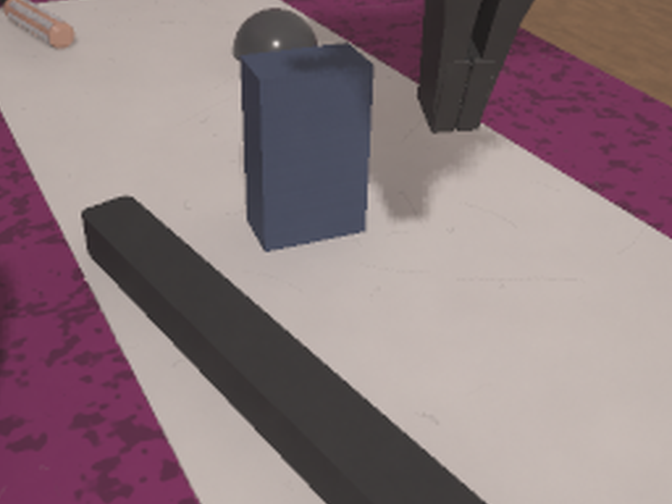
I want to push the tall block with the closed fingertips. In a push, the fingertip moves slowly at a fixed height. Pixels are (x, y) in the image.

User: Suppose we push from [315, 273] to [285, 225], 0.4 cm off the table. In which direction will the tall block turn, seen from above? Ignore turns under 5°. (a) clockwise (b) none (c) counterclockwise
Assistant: a

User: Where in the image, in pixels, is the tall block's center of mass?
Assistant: [306, 148]
